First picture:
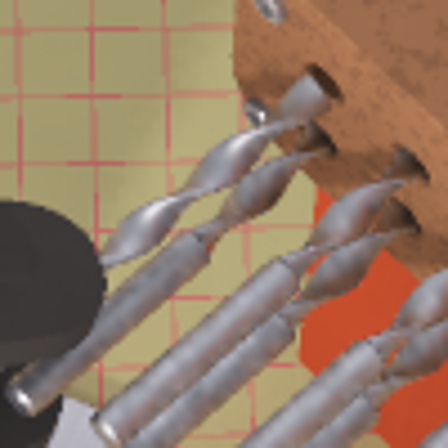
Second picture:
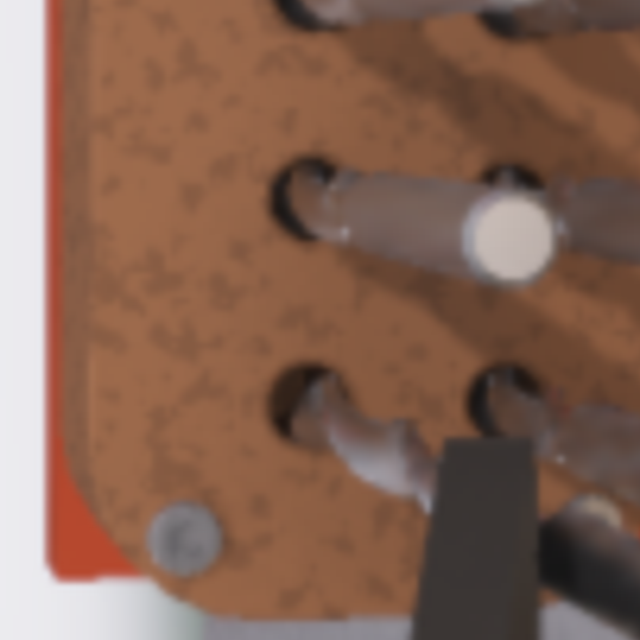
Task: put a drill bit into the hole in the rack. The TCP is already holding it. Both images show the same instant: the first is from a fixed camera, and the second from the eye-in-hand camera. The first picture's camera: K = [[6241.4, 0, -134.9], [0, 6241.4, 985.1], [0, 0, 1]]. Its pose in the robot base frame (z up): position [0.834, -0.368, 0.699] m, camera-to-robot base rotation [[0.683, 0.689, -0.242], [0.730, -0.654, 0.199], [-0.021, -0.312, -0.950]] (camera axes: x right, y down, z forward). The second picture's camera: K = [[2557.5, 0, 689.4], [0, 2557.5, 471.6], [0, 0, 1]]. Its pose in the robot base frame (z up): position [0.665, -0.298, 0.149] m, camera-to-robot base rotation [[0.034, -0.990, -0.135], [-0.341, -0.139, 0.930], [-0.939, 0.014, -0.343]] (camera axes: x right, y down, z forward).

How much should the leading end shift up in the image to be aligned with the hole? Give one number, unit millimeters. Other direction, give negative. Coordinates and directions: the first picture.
0.0

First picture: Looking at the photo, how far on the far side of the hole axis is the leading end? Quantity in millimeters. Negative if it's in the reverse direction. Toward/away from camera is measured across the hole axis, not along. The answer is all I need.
0.0

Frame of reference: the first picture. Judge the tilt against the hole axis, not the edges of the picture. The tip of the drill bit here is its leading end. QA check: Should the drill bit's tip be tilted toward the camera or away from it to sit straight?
The tip should be tilted 13° away from the camera.

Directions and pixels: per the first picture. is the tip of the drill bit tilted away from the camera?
no
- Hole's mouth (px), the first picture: (325, 85)
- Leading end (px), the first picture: (319, 90)
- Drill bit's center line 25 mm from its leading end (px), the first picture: (128, 241)
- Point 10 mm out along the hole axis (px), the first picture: (255, 146)
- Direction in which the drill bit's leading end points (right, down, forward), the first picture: [0.78, -0.62, -0.02]
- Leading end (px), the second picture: (314, 406)
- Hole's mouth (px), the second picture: (310, 405)
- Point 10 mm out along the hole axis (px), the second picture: (346, 425)
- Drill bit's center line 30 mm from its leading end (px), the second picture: (545, 538)
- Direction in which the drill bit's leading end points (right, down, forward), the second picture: [-0.51, -0.25, 0.82]
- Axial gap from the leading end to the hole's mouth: 0.7 mm
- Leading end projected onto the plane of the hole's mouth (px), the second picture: (311, 405)
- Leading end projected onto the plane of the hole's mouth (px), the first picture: (325, 85)
